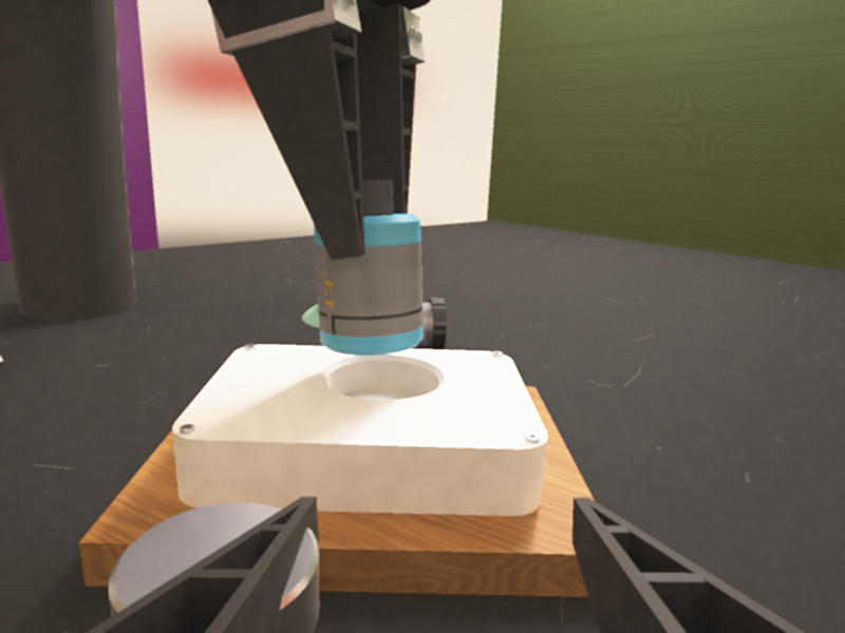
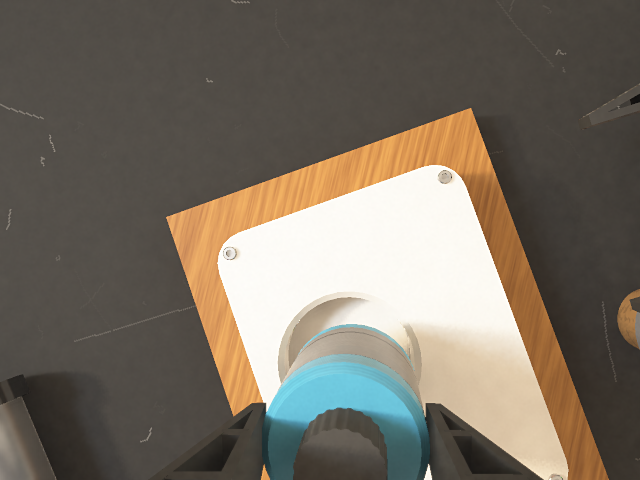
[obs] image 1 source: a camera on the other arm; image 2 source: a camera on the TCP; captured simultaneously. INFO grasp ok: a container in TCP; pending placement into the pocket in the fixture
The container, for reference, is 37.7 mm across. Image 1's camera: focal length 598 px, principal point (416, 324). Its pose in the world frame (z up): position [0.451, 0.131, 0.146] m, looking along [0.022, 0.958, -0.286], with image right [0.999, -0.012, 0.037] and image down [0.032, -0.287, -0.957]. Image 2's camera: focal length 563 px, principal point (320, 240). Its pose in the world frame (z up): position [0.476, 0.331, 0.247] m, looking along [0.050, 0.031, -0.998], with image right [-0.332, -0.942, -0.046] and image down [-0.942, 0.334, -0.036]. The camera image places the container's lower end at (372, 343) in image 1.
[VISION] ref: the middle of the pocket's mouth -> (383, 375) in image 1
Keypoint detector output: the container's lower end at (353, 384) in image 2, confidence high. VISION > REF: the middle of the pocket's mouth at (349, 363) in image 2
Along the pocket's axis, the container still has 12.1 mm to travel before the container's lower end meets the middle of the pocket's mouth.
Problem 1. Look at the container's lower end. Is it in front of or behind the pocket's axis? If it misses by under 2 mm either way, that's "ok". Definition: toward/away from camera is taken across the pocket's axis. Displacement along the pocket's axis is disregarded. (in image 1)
ok

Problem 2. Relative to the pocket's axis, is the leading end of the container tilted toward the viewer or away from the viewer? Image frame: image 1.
Toward

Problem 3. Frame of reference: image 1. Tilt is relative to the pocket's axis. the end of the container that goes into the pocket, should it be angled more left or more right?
left

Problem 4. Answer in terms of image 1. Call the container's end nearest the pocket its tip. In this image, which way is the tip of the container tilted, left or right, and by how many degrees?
Right, 3 degrees
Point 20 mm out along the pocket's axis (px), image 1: (384, 323)
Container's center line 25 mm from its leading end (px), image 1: (369, 276)
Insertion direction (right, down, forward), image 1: [-0.04, 0.96, 0.29]
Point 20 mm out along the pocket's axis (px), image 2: (349, 376)
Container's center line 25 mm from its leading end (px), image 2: (348, 414)
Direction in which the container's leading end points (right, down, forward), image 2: [0.10, -0.05, 0.99]
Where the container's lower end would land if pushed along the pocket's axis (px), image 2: (352, 376)
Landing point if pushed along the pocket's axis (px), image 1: (371, 374)
